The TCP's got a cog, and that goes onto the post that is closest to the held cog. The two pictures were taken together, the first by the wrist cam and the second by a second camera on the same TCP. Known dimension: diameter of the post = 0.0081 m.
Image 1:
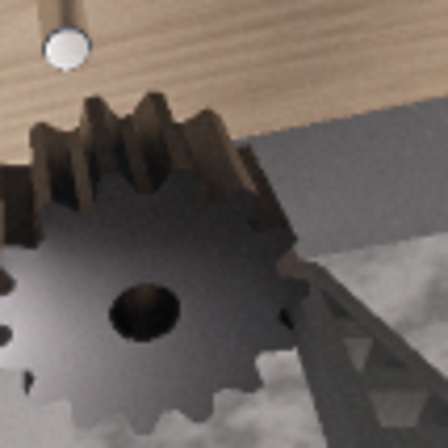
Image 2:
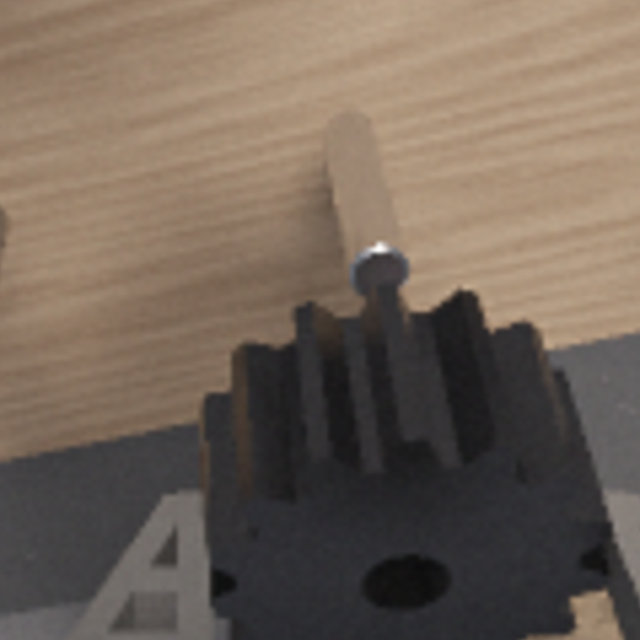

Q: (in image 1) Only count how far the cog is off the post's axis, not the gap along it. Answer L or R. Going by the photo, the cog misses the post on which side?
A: R
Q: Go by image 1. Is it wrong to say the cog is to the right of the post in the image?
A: No
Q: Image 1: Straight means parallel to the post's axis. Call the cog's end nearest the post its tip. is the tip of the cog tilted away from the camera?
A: yes
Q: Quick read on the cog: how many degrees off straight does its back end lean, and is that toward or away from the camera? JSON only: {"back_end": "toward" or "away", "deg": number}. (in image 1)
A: {"back_end": "toward", "deg": 7}
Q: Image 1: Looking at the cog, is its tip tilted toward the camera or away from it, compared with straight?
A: away
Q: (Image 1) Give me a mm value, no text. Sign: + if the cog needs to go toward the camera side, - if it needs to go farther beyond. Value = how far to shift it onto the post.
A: 6
